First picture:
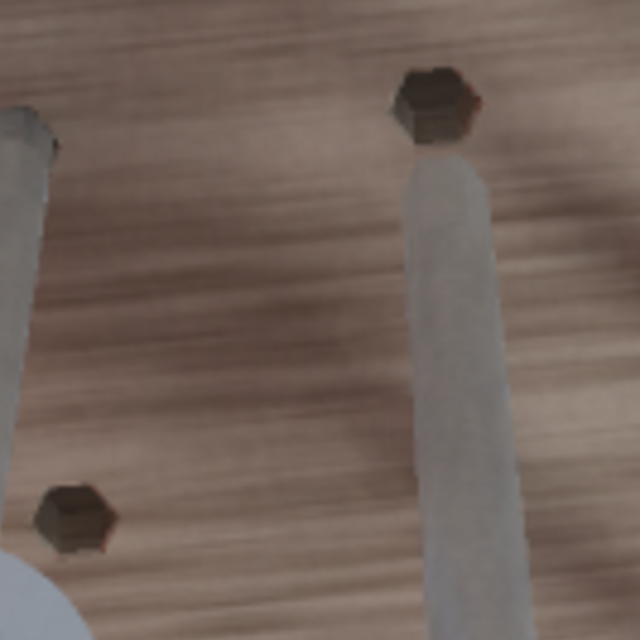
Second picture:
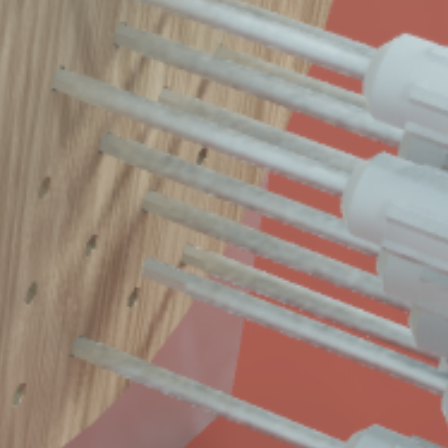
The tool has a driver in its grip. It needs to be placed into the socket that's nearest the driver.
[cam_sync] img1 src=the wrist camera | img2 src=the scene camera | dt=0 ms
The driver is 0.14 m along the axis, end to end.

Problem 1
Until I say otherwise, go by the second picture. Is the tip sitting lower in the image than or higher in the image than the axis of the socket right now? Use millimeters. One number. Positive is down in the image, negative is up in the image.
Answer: -0.1

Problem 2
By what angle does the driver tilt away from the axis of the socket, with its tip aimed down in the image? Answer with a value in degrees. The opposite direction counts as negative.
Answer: 0

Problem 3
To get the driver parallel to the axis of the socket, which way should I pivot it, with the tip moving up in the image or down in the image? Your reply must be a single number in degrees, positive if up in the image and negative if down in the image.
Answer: 0

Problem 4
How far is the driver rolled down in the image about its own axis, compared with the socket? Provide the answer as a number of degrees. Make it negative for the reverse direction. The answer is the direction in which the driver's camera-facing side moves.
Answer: 0

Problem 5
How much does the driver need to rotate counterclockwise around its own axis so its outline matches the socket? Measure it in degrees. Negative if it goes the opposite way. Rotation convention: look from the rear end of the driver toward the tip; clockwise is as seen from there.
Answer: 0
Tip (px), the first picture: (443,189)
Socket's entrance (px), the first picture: (434,107)
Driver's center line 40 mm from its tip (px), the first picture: (472,524)
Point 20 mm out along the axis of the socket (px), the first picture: (445,244)
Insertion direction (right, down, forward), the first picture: [-0.06, -0.53, 0.85]
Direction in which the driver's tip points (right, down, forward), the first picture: [-0.06, -0.53, 0.84]
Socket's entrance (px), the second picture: (91,246)
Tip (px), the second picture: (145,266)
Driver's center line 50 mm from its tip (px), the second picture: (375,356)
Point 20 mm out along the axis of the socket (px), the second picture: (179,281)
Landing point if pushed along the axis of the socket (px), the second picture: (91,245)
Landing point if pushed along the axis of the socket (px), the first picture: (436,107)
